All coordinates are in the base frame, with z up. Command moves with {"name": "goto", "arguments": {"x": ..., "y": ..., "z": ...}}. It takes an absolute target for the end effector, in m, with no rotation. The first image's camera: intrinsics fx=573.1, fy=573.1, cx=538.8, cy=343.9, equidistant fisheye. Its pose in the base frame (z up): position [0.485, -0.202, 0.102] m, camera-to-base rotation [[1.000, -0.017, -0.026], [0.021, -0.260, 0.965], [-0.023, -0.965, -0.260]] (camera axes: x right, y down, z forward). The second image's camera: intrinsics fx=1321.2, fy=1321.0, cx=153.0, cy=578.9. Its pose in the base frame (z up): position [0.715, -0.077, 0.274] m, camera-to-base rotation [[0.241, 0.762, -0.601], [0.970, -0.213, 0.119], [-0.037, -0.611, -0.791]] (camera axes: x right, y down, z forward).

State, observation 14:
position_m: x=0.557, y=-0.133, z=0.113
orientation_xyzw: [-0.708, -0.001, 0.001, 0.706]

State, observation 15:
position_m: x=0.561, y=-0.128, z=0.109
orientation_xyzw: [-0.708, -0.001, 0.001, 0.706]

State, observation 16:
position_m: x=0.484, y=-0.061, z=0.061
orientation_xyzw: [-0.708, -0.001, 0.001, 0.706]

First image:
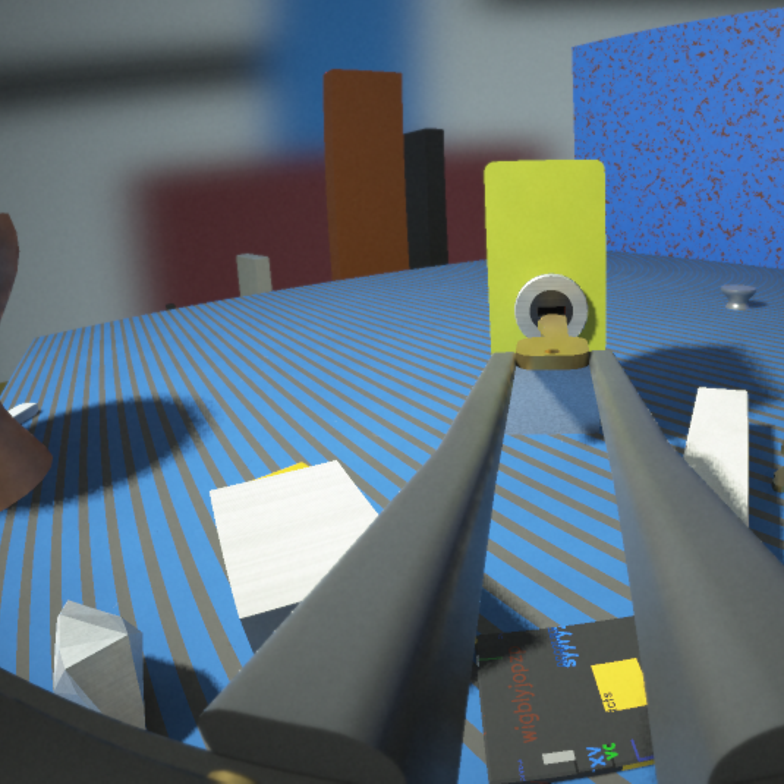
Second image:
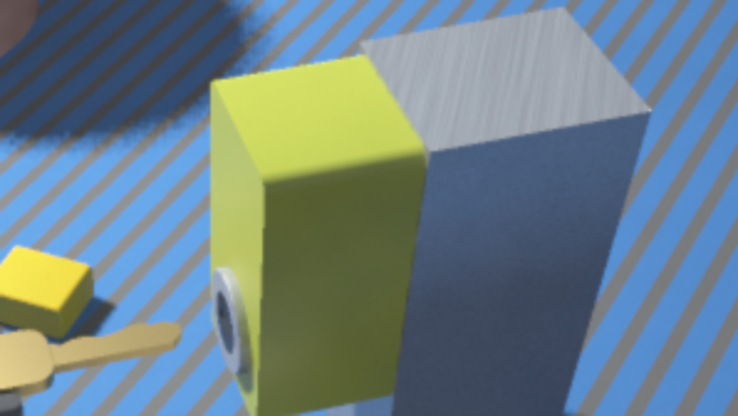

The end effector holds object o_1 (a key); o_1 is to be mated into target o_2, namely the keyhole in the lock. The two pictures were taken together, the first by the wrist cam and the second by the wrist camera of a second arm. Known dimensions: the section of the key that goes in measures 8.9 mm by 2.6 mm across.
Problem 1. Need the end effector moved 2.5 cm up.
{"name": "goto", "arguments": {"x": 0.484, "y": -0.061, "z": 0.086}}
